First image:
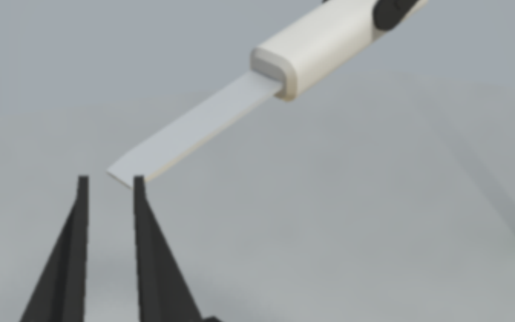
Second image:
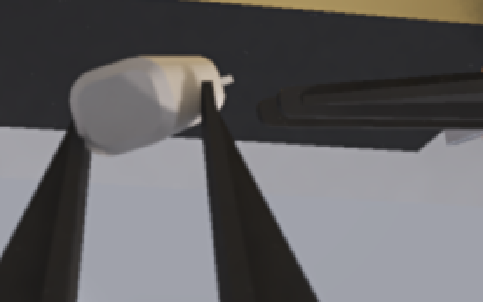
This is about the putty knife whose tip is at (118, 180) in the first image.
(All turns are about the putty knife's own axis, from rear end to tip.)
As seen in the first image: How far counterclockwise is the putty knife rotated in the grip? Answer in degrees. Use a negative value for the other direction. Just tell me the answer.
-17
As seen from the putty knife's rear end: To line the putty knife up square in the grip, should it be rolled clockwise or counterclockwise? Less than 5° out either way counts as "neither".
clockwise
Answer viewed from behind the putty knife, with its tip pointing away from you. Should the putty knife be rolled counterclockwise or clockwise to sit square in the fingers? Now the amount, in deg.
clockwise, 17°
